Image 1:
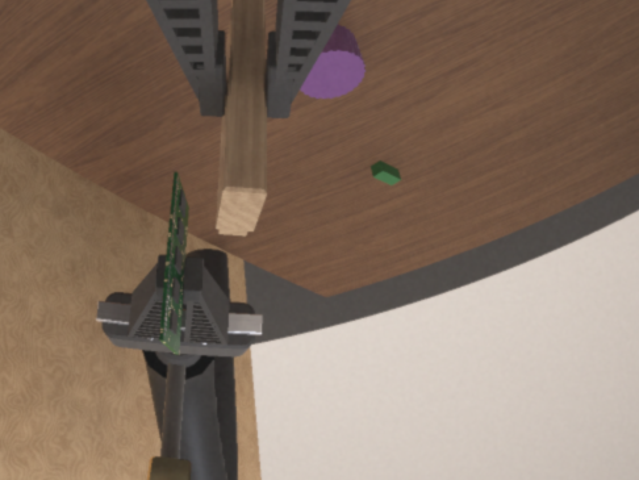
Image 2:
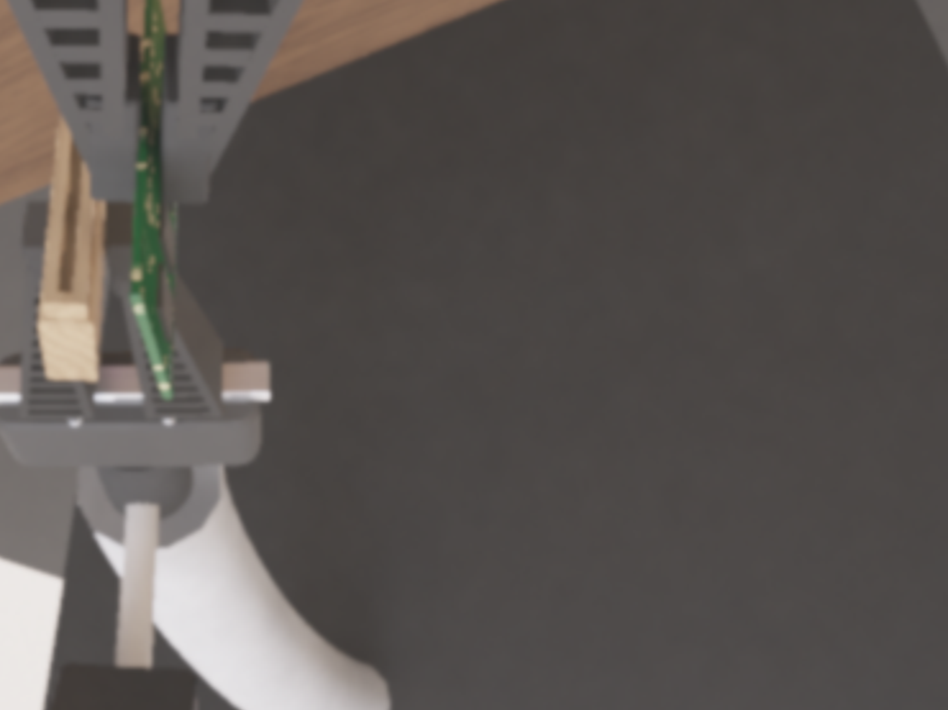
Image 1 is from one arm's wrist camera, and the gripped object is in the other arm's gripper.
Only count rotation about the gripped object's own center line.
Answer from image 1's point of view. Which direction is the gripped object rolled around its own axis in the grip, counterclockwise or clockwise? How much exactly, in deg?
counterclockwise, 1 deg
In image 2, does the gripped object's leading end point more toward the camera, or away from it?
away
